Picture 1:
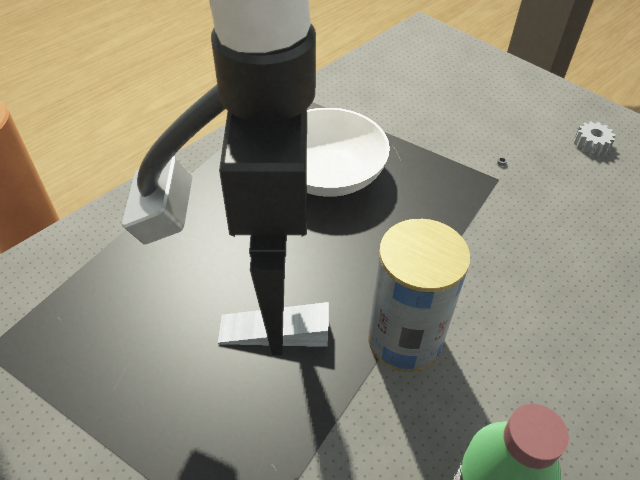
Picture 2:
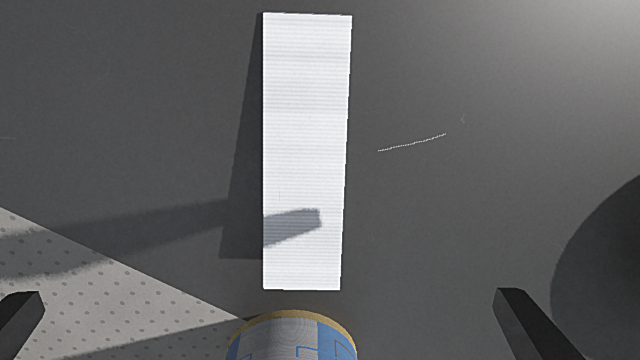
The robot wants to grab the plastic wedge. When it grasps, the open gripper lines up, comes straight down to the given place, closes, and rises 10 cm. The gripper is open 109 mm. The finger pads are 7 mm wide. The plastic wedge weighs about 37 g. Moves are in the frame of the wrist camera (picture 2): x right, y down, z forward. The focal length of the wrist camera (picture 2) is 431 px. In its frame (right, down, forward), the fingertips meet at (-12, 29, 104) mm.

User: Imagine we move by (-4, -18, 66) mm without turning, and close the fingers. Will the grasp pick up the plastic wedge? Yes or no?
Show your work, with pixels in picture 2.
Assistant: Open fingertips: (139, 208) and (416, 207)
Their height above the table: 8 mm
Way in: clear.
The fingers overlap it by 14 mm from their tips.
Width at the pads: 29 mm
Once gripped, the pads press on it about 5° from head-on.
Weight: about 37 g
Center of mass: (304, 186), 10 mm horizontally from the middle of where it's gripped
The pads can hold that.
Answer: Yes

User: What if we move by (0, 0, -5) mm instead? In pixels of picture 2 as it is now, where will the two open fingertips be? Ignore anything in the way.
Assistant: (27, 306) and (503, 303)

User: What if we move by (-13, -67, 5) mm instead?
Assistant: (4, 27) and (437, 29)

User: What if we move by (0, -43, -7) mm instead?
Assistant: (22, 114) and (507, 114)

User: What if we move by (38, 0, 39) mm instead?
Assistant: (233, 267) and (559, 265)

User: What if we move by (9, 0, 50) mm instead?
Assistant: (157, 261) and (461, 259)
